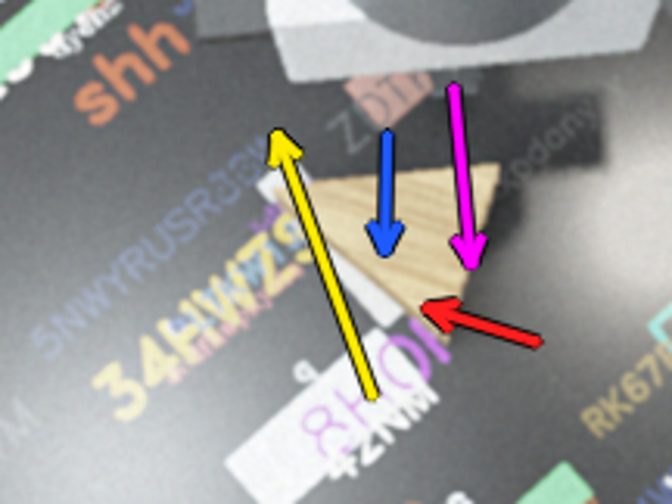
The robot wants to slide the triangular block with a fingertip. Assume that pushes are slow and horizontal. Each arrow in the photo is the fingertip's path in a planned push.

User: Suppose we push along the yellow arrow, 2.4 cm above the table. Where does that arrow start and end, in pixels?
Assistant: From (372, 395) to (277, 135)

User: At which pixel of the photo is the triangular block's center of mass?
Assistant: (405, 237)

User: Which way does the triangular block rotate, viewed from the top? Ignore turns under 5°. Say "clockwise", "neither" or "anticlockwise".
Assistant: clockwise
